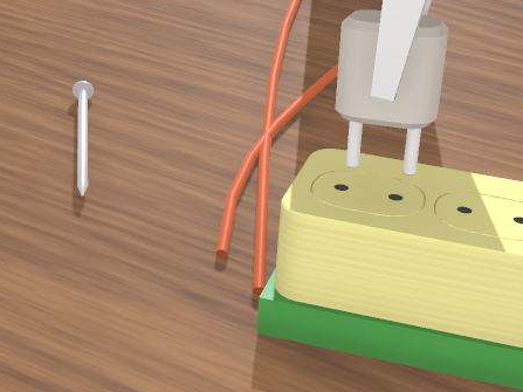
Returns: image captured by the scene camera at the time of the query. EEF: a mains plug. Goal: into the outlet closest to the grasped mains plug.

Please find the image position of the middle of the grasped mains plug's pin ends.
(380, 169)
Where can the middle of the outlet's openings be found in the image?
(368, 192)
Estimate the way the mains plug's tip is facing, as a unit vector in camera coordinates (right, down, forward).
[-0.06, 0.89, 0.45]
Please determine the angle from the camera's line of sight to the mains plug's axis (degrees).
69.4 degrees
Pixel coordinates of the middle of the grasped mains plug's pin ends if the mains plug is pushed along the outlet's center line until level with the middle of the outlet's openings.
(376, 201)
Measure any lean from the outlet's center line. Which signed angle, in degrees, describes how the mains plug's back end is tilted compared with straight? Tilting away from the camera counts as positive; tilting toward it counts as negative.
+2.7°
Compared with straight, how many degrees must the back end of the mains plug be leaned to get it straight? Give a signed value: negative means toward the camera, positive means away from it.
-2.7°
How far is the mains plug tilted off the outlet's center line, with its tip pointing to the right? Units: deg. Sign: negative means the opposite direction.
+2.2
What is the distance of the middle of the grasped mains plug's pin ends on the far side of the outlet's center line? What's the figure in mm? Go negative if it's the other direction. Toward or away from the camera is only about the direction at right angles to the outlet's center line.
-6.3
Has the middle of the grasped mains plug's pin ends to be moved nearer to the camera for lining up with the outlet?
no
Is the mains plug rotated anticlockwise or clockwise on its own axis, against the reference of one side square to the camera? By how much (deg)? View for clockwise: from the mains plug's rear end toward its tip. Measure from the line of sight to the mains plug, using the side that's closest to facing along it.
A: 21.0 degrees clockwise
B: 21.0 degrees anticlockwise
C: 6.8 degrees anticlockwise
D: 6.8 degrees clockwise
D
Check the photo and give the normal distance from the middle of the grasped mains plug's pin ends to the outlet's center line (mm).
7.0 mm
